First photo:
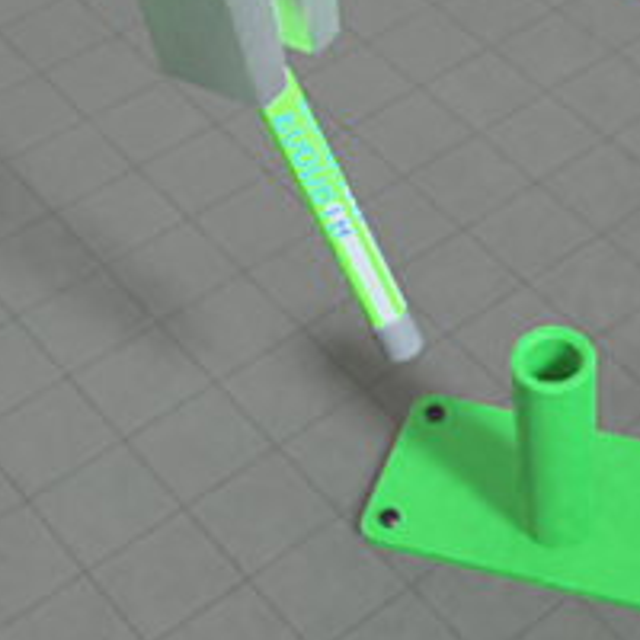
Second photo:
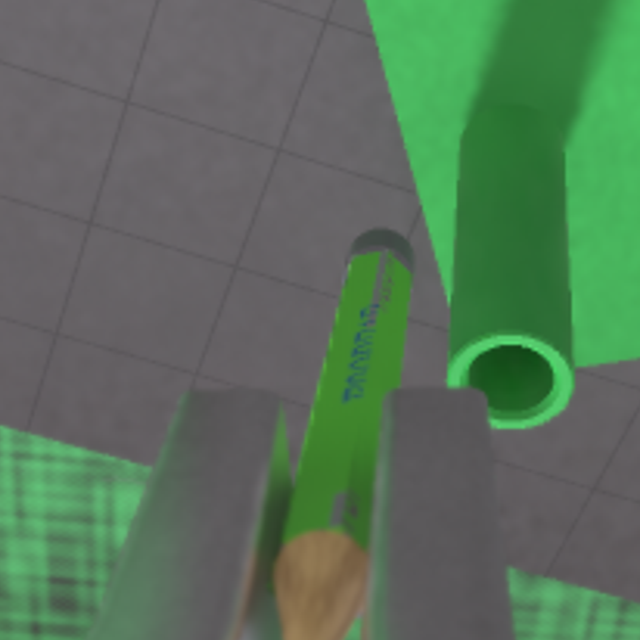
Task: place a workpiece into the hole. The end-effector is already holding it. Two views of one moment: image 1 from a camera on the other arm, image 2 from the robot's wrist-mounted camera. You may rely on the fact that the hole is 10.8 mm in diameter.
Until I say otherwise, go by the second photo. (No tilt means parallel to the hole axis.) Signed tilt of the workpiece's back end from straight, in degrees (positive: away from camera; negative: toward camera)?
-21°
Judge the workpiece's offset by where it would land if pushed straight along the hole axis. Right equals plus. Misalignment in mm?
-16.0 mm
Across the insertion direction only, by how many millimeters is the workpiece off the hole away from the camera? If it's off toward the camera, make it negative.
-21.6 mm
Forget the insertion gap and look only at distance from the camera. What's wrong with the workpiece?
Too close to the camera.
